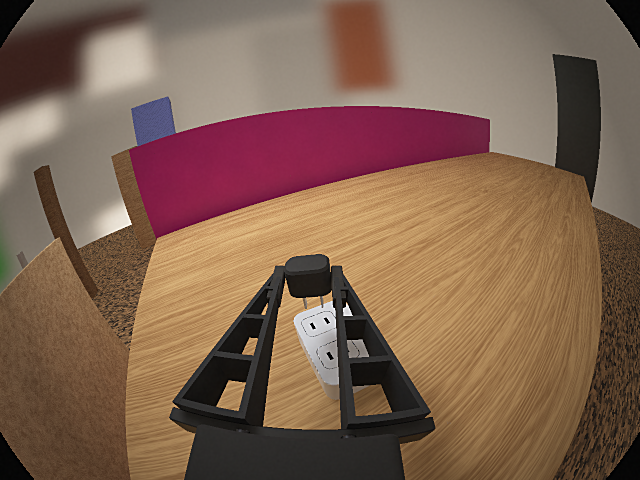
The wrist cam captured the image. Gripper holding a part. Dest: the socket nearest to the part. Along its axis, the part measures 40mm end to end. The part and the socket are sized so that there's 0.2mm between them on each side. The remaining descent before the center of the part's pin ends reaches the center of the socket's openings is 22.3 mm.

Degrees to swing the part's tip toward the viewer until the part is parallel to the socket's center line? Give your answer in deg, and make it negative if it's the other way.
0.0
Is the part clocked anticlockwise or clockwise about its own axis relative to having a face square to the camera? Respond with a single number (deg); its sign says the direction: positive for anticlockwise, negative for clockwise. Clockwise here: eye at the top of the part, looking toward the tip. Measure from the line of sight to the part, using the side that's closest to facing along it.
-8.5
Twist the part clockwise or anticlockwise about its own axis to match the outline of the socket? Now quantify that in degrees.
Anticlockwise, 23.0°
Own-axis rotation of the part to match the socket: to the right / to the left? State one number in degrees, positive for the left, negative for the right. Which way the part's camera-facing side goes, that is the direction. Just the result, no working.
-23.0
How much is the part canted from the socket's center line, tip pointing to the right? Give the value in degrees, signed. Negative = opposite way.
0.0
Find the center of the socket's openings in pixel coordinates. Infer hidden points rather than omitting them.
(319, 323)
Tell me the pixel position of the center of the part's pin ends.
(314, 305)
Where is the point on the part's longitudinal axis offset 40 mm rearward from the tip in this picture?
(306, 262)
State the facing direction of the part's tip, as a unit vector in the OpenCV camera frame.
[0.12, 0.88, 0.46]
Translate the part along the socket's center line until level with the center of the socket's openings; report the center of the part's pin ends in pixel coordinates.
(318, 325)
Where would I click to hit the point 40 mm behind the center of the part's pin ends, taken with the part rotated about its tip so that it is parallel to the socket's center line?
(306, 262)
